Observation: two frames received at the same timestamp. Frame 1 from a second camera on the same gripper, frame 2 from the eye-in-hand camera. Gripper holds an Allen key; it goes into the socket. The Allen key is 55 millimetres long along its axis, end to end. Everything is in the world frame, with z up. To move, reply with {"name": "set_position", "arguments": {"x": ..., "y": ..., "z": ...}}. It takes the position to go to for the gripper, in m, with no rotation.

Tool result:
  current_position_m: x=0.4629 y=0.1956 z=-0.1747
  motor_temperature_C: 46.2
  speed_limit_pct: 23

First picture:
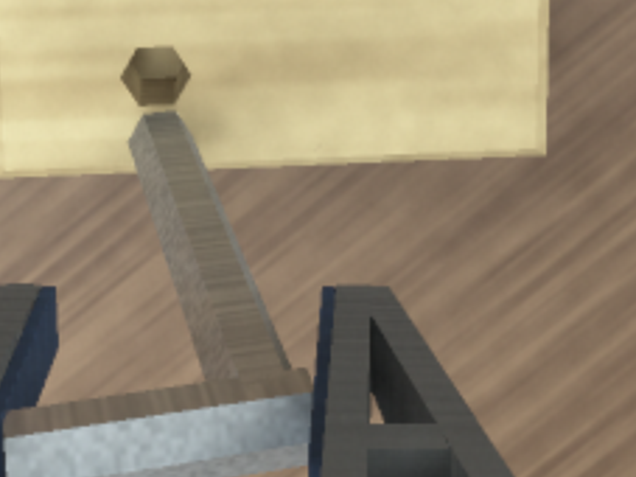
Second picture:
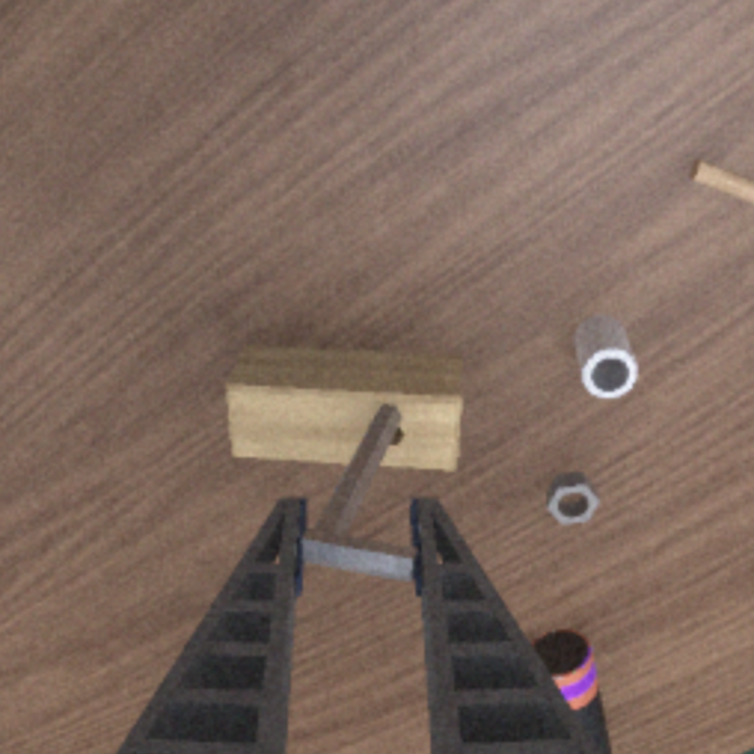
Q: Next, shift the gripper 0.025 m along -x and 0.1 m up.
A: {"name": "set_position", "arguments": {"x": 0.4379, "y": 0.1956, "z": -0.0747}}
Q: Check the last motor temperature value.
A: 46.2 C
